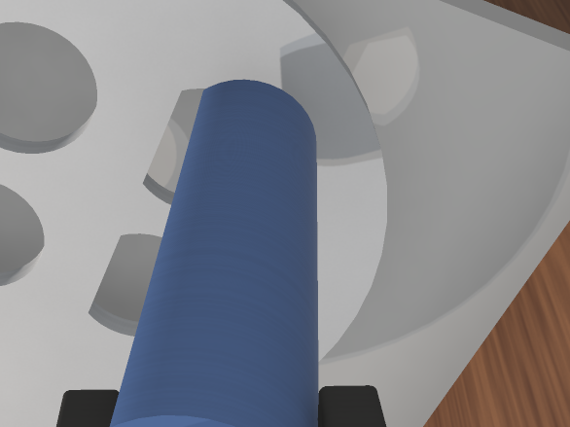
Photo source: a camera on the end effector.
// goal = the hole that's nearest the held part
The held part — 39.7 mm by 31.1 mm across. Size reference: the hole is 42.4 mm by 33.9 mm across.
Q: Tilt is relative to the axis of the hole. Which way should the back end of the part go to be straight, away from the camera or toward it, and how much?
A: Away from the camera, 2 degrees.

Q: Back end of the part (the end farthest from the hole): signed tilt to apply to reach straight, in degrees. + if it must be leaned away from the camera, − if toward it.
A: 2°

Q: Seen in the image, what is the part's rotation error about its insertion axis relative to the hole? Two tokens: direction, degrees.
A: anticlockwise 22

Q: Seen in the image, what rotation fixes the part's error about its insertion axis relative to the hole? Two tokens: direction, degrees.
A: clockwise 22

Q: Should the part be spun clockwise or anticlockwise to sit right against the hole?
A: clockwise

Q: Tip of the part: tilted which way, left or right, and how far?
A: 5° to the right

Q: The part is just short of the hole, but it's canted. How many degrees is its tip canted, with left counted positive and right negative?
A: -5°

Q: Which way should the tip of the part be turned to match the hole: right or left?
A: Left

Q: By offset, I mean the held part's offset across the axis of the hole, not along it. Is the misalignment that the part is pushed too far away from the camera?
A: No

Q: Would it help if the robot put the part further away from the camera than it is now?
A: Yes

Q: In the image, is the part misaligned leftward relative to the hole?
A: No

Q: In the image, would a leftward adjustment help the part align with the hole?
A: Yes

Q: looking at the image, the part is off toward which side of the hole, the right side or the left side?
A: the right side
